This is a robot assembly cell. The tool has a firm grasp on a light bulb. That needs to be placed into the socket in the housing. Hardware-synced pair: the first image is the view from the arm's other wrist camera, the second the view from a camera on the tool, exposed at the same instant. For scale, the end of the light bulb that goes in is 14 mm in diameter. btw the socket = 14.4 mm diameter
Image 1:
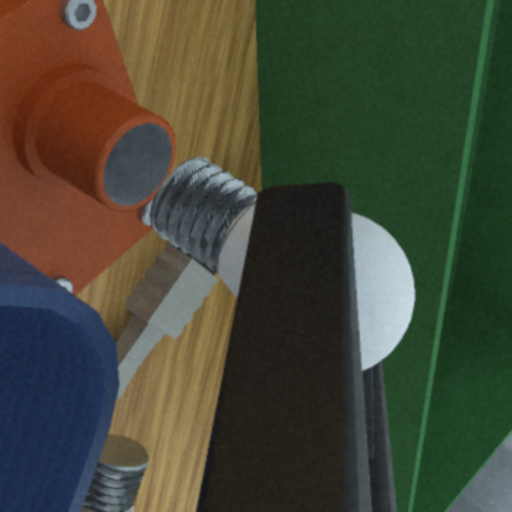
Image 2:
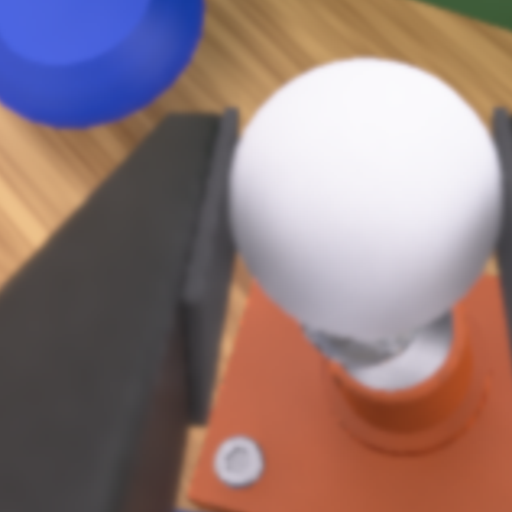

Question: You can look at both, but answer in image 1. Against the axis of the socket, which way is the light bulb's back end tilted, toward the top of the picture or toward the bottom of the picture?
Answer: down
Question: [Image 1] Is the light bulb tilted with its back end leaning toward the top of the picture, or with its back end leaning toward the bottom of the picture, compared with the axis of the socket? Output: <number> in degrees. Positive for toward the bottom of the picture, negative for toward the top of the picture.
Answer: +2.1
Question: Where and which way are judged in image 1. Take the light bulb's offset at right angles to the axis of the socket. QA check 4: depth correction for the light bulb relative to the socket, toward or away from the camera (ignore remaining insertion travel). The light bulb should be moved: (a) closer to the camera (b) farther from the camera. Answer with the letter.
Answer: b
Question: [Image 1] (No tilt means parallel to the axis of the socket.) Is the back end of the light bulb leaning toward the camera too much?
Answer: No
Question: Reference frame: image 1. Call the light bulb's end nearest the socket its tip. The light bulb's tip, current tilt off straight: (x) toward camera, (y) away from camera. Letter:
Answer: x
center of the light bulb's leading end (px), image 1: (179, 195)
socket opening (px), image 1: (138, 164)
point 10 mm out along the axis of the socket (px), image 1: (182, 190)
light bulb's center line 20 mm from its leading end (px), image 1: (281, 261)
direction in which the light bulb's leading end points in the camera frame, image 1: [-0.80, -0.50, 0.32]
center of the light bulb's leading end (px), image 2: (361, 305)
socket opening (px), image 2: (391, 326)
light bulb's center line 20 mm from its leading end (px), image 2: (364, 235)
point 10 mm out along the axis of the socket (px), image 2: (381, 297)
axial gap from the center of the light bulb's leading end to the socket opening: 12 mm
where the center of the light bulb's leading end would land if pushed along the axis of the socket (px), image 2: (374, 338)
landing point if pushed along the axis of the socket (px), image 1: (127, 164)
